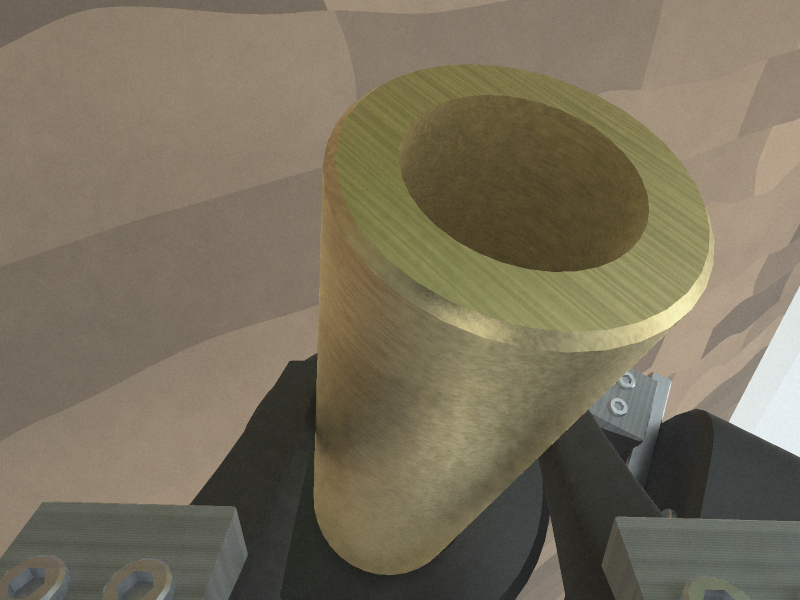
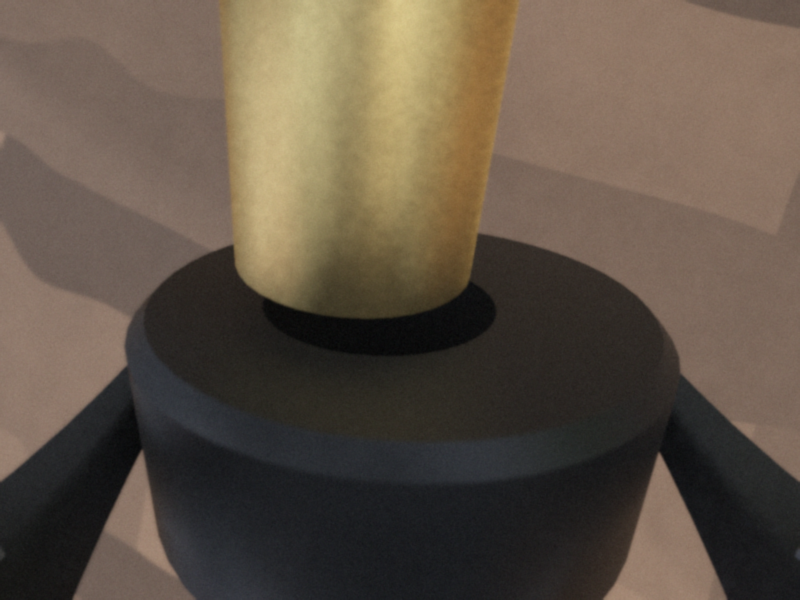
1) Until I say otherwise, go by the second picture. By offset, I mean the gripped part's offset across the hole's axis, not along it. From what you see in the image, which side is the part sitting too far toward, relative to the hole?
The left
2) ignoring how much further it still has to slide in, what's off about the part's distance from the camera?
it's too far
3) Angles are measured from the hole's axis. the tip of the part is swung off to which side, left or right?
left
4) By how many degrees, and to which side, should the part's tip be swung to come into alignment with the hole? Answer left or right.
3 degrees, right
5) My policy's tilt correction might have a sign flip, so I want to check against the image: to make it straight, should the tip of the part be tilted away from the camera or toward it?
The tip should be tilted toward the camera.
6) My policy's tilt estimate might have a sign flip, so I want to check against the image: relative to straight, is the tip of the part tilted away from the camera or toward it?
The tip is tilted away from the camera.
